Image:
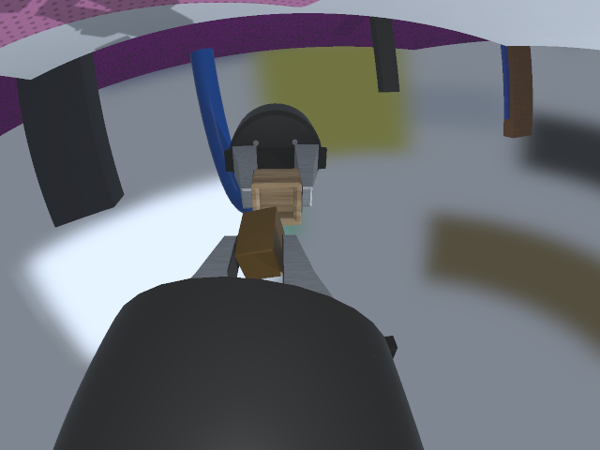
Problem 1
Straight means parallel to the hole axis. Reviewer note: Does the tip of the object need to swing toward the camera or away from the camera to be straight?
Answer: The tip needs to swing 5° away from the camera.
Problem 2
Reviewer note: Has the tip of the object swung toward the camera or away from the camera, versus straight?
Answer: The tip has swung 5° toward the camera.
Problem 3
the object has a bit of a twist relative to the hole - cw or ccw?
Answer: ccw
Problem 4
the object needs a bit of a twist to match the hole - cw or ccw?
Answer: cw
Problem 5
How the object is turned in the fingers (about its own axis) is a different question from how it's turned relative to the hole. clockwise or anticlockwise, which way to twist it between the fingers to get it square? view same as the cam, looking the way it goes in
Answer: clockwise
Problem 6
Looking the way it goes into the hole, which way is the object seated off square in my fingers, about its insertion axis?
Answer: Counterclockwise
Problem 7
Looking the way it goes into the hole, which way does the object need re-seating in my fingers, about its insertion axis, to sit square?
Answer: Clockwise
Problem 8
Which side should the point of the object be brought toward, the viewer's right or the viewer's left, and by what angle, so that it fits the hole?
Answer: The viewer's left, 2°
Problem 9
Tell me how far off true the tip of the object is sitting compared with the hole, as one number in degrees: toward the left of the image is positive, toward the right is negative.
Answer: -2°
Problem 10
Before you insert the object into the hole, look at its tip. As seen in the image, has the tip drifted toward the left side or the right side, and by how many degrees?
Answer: The right side, 2 degrees
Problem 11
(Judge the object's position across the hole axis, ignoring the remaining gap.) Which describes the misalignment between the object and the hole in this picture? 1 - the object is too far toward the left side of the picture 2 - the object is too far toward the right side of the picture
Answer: 1
